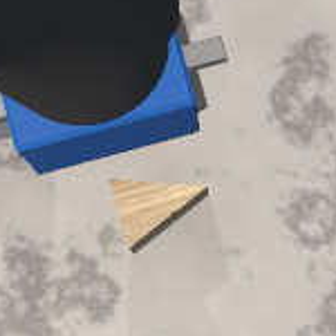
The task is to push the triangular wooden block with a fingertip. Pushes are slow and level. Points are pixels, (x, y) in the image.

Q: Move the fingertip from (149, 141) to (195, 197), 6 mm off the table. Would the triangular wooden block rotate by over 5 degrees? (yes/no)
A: yes
